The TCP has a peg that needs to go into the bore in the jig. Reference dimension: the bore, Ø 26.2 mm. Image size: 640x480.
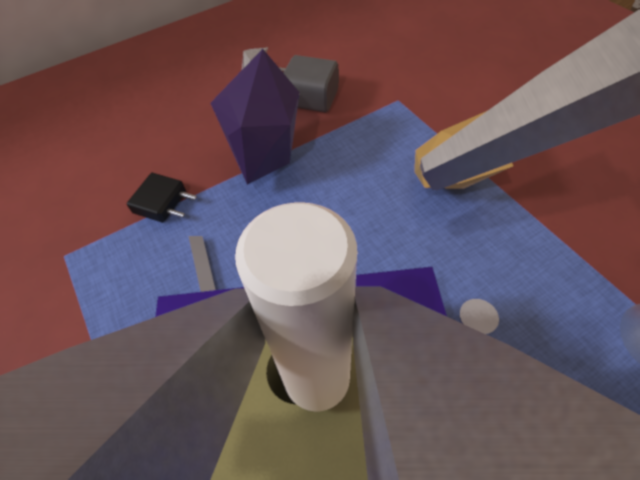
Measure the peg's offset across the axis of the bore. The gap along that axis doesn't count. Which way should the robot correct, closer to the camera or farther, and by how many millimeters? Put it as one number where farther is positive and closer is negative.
+6.0 mm

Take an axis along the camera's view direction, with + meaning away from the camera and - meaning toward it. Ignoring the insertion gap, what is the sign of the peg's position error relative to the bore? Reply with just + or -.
-

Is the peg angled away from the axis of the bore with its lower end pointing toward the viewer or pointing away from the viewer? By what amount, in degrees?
0°
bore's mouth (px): [299, 370]
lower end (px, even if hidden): [317, 378]
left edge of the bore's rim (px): [266, 378]
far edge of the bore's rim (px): [292, 339]
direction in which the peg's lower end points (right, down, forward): [0.04, 0.56, 0.83]
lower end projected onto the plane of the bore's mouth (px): [317, 381]
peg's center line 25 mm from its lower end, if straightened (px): [313, 357]
